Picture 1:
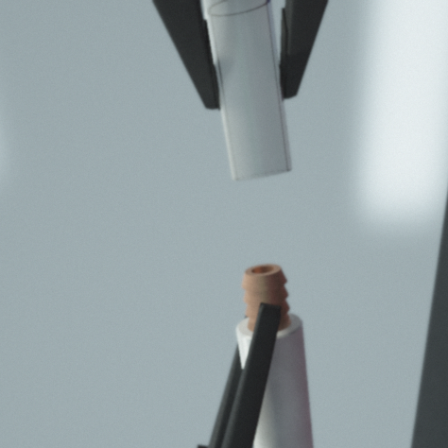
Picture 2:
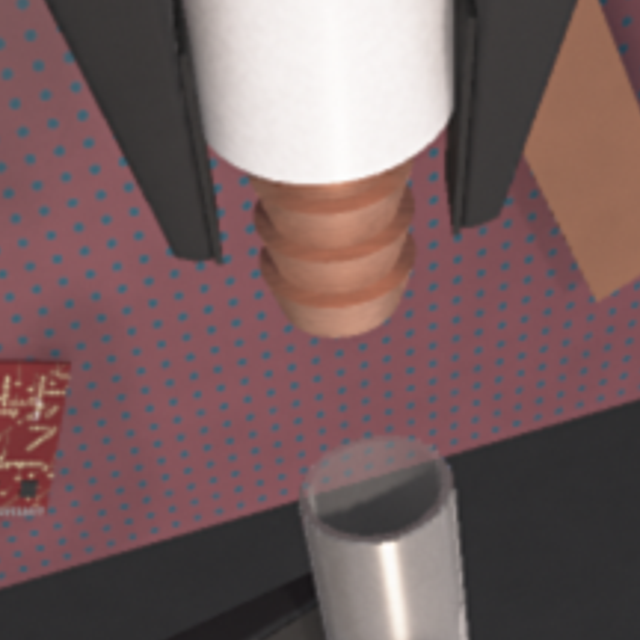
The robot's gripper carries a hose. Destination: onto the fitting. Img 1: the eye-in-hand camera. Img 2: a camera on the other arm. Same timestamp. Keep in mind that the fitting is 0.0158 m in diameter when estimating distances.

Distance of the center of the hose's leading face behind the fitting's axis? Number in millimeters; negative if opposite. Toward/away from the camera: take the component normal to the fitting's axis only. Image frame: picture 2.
+3.7

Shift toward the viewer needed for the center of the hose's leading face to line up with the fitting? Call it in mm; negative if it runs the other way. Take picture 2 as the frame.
+3.7

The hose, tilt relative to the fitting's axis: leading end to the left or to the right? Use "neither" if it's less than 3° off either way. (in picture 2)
left

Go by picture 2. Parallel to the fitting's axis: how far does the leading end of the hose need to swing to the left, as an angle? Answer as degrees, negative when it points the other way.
-4
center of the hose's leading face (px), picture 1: x=262, y=175
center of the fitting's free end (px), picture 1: x=262, y=269
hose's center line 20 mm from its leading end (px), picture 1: x=252, y=105
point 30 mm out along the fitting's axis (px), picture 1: x=251, y=177
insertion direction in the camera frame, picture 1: [0.13, 0.89, 0.43]
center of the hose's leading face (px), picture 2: x=375, y=487
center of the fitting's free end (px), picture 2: x=340, y=296
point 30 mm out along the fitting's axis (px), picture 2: x=356, y=512
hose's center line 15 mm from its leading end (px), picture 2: x=388, y=576
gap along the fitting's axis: 29.8 mm
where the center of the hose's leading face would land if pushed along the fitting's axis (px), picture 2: x=362, y=271
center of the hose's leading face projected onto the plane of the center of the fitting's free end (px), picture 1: x=272, y=265

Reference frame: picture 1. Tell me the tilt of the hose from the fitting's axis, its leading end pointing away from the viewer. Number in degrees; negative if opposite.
-4

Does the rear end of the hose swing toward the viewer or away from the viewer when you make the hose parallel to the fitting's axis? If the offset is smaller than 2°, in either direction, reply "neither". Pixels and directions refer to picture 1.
toward

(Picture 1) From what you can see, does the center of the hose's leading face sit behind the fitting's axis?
yes

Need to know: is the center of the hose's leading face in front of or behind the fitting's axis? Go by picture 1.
behind
